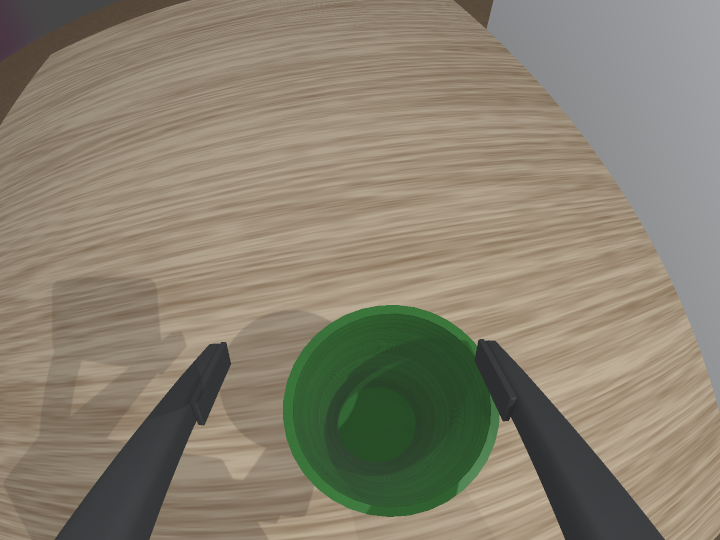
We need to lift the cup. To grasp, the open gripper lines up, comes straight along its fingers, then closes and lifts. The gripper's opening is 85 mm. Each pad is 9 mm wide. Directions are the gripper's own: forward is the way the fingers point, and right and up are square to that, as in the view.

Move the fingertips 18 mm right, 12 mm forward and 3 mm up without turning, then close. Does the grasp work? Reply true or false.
false

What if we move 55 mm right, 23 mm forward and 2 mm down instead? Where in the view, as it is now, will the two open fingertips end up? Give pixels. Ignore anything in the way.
(385, 324) and (572, 315)

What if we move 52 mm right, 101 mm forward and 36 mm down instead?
(367, 307) and (495, 303)
